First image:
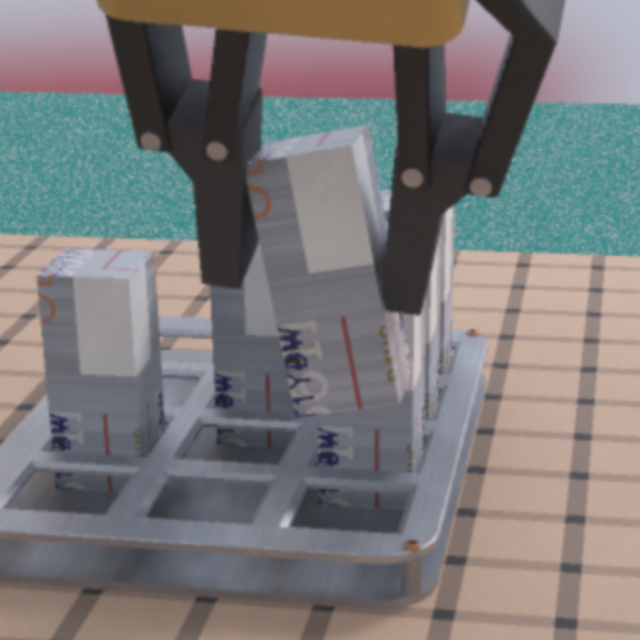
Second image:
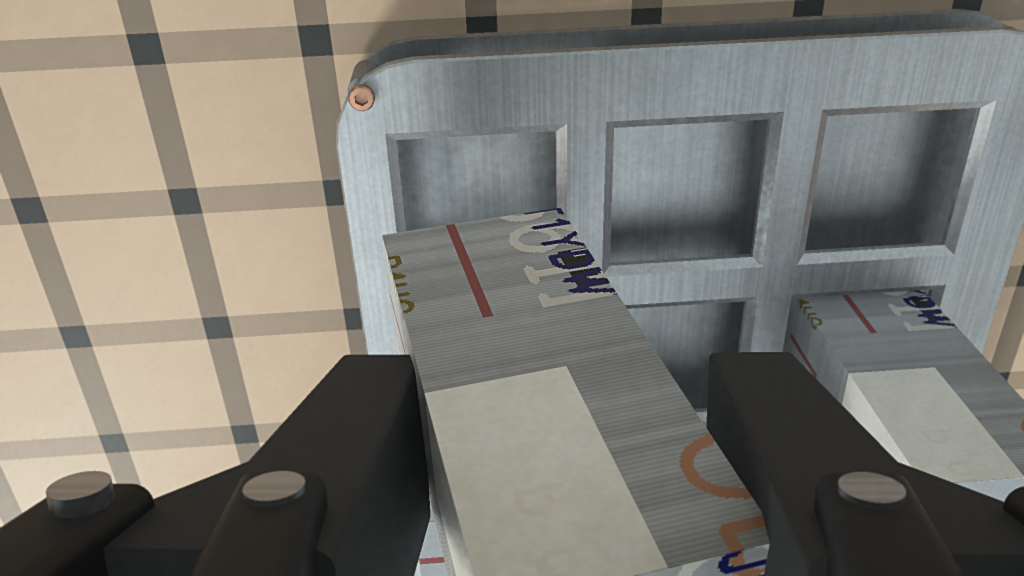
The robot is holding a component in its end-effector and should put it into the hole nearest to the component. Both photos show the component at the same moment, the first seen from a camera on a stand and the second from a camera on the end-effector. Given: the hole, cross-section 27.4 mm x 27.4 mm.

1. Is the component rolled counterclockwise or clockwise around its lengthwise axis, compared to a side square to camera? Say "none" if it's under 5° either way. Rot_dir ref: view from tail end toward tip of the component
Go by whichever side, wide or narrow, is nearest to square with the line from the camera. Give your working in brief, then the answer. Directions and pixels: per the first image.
Across its tip, its midline runs from (305, 400) to (406, 387)
Square to the camera, that would run from (304, 403) to (406, 383)
So it's rolled about 12° clockwise
Answer: clockwise
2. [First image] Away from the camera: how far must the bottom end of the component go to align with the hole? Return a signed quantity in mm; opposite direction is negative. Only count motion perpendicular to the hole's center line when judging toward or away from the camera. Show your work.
The first image: tip at (355, 393), hole at (350, 504)
The second image: tip at (477, 296), hole at (481, 210)
Let g be the gap along the axis, d the offset away from the first image's camera, and s the offset to the right in the first image
s ≈ 1.4 mm
In the first image it looks 27.1 mm out along the axis: 0.91 g + 0.42 d = 27.1
In the second image it looks 12.5 mm out along the axis: 0.44 g + 0.89 d + 0.12 s = 12.5
Solving: g = 30.3 mm, d = -1.1 mm
Answer: 1.1
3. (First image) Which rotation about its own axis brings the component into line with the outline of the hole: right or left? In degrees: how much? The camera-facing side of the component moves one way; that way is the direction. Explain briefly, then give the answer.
Across its tip, its midline runs from (305, 400) to (406, 387)
Matched to the hole, that would run from (305, 400) to (406, 387)
So it's rolled about 0°
Answer: 0°
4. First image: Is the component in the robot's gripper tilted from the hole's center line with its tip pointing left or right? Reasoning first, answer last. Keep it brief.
Tip at (355, 393)
50 mm back along its center line: (316, 193)
If it were straight, that would be at (354, 192)
The difference has a component of 37.8 px left
At about 4.28 px/mm, that's 37.8 / 4.28 = 8.8 mm
Its tail end leans asin(8.8 / 50) = 10° that way, so its tip points right
Answer: right
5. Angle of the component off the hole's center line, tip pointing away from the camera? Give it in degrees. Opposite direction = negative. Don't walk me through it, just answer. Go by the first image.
-4
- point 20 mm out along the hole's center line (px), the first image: (350, 431)
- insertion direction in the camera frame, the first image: [0.02, 0.90, 0.43]
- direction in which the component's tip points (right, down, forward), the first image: [0.19, 0.91, 0.36]
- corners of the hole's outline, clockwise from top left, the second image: (395, 142), (557, 133), (557, 272), (411, 281)
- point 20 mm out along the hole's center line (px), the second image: (485, 266)
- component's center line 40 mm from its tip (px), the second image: (558, 492)
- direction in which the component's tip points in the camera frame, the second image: [-0.25, -0.53, 0.81]
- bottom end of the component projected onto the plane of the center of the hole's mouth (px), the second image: (471, 205)
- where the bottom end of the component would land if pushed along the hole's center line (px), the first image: (355, 506)
